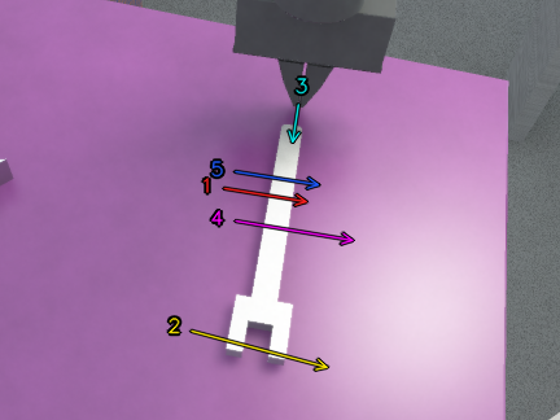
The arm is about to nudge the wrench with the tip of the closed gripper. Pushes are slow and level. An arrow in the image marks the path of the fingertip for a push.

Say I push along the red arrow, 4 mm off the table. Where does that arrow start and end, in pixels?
From (224, 188) to (305, 201)

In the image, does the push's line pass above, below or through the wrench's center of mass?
Above it

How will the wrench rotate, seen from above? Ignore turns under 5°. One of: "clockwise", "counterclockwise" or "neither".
clockwise
